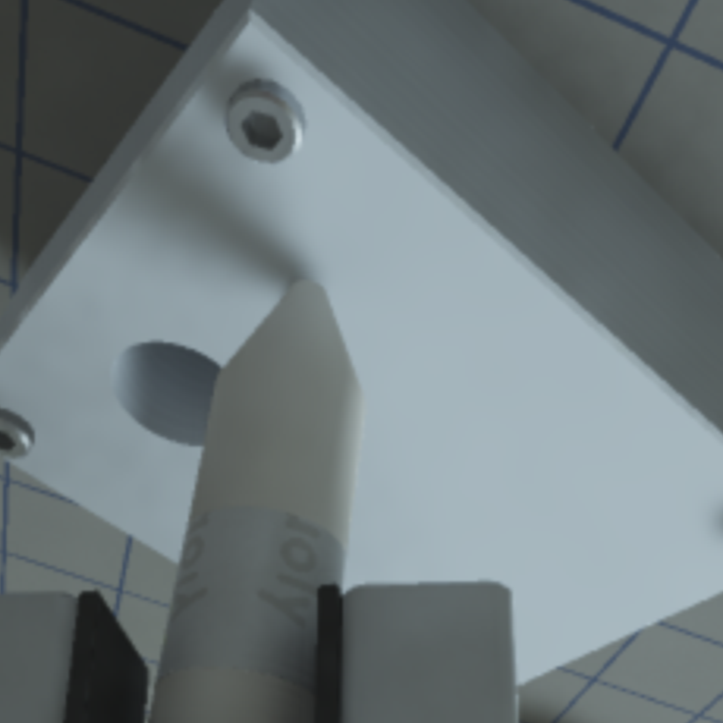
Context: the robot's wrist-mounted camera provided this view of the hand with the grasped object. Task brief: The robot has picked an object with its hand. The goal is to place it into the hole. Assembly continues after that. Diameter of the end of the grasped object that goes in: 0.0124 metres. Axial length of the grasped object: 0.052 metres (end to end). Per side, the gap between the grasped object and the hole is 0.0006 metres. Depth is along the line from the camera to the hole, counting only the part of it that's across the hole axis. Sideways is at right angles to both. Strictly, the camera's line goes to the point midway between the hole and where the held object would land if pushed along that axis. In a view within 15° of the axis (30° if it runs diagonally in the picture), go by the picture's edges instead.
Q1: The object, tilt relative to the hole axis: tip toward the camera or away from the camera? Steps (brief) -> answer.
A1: Tip at [308, 292]
30 mm back along its center line: [257, 602]
If it were straight, that would be at [214, 559]
The difference has a component of 31.3 px away from the camera
At about 7.83 px/mm, that's 31.3 / 7.83 = 4.0 mm
Its tail end leans asin(4.0 / 30) = 8° that way, so its tip points toward the camera
So: Toward
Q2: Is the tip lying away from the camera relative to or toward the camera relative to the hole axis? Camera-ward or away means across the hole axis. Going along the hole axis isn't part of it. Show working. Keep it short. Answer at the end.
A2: Tip at [308, 292], hole at [178, 396]
Gap along the axis ≈ 0.5 mm
Pushed straight in, it lands at [310, 289]
Its miss has a component of 150.5 px toward the camera
Scale that way ≈ 7.86 px/mm
Offset = 150.5 / 7.86 = 19.1 mm
So: Toward
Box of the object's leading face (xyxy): [291, 280, 326, 304]
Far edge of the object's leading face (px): [303, 303]
